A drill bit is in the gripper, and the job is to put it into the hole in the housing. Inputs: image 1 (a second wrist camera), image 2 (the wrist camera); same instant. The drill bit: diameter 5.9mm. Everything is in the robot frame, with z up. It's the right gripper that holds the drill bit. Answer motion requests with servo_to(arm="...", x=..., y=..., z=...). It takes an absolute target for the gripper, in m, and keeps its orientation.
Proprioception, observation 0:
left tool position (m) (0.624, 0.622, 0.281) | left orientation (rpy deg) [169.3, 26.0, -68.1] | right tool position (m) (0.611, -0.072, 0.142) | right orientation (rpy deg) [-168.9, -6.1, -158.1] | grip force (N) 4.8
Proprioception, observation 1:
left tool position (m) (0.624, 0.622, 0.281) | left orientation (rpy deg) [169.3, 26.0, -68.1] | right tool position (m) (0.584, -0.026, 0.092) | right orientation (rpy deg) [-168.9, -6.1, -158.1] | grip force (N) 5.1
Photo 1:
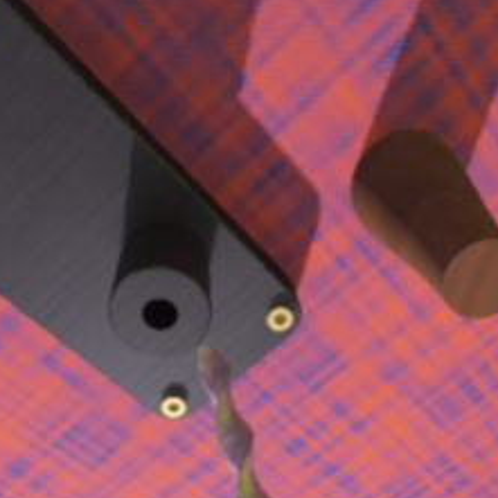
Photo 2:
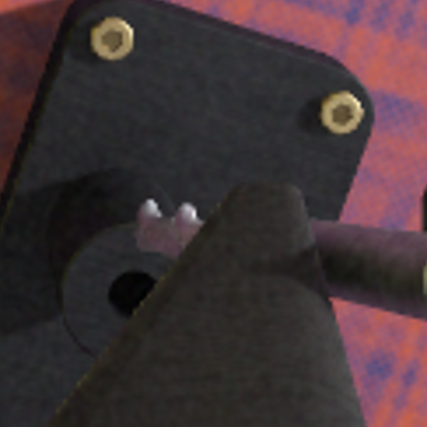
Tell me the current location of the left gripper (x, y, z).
(0.624, 0.622, 0.281)
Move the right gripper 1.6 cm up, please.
servo_to(arm="right", x=0.584, y=-0.026, z=0.108)
